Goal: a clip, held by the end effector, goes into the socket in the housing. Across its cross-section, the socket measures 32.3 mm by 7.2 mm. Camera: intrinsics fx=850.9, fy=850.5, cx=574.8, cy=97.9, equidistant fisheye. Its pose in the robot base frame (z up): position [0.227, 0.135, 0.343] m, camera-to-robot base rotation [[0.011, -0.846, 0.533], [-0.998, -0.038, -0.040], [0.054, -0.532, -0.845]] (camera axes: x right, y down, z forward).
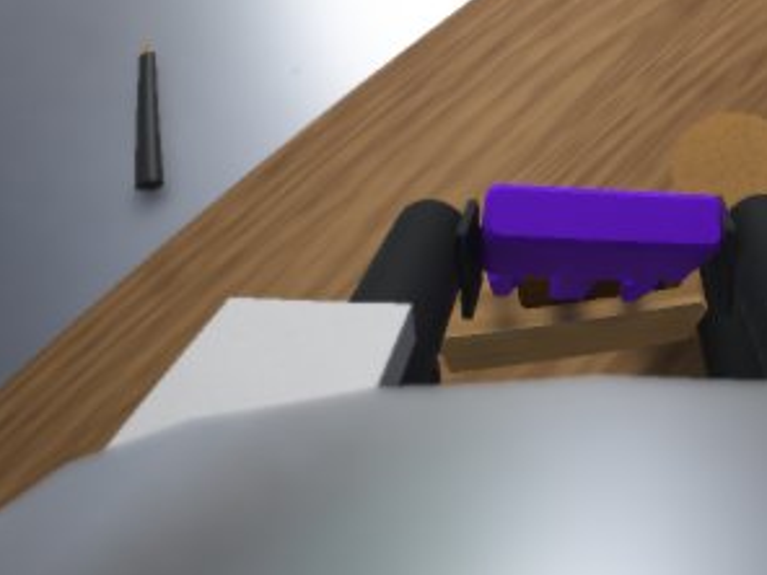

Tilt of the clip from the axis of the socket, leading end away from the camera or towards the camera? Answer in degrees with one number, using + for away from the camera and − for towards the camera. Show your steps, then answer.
If it were straight, the clip would be seen about 18° from end-on
It's seen about 14° from end-on
Its rear end leans 18 - 14 = 4° towards the camera, so its leading end points away from the camera
Final answer: 4
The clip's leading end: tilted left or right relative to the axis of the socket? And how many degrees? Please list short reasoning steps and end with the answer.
Leading end at (565,284)
30 mm back along its center line: (590,245)
If it were straight, that would be at (574,228)
The difference has a component of 19.6 px right
At about 6.3 px/mm, that's 19.6 / 6.3 = 3.1 mm
Its rear end leans asin(3.1 / 30) = 6° that way, so its leading end points left
Final answer: 6° left
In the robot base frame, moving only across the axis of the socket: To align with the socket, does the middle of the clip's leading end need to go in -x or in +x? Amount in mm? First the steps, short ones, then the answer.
Move right ≈ 6.4 mm, along [-0.19, -0.98, -0.01]
Move away from the camera ≈ 2.8 mm, along [0.98, -0.19, 0.03]
x: 6.4 × -0.19 + 2.8 × 0.98 = 1.5 mm
Final answer: 1.5 mm +x
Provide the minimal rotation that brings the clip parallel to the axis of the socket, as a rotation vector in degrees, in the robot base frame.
[-5, 5, 0]
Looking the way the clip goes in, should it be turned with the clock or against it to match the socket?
Against it
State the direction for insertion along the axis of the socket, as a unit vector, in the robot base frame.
[0.04, 0.00, -1.00]
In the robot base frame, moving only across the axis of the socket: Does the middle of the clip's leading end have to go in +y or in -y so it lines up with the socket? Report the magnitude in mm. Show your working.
Move right ≈ 6.4 mm, along [-0.19, -0.98, -0.01]
Move away from the camera ≈ 2.8 mm, along [0.98, -0.19, 0.03]
y: 6.4 × -0.98 + 2.8 × -0.19 = -6.8 mm
Final answer: 6.8 mm -y
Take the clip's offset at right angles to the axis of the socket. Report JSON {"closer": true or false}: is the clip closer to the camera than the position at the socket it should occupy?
{"closer": true}
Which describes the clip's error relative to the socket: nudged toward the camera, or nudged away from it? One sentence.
It's nudged toward the camera.
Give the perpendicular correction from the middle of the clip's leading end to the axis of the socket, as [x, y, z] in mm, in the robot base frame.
[1.5, -6.9, 0.0]
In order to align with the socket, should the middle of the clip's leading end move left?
no
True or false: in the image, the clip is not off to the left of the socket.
False
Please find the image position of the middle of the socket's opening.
(600,281)
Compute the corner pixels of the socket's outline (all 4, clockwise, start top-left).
(515,274), (676,252), (684,286), (520,310)
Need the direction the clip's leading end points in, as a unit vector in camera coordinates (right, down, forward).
[-0.14, 0.42, 0.90]
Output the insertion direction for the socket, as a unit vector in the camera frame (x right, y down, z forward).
[-0.06, 0.50, 0.86]
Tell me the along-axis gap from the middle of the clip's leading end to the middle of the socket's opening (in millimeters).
1.8
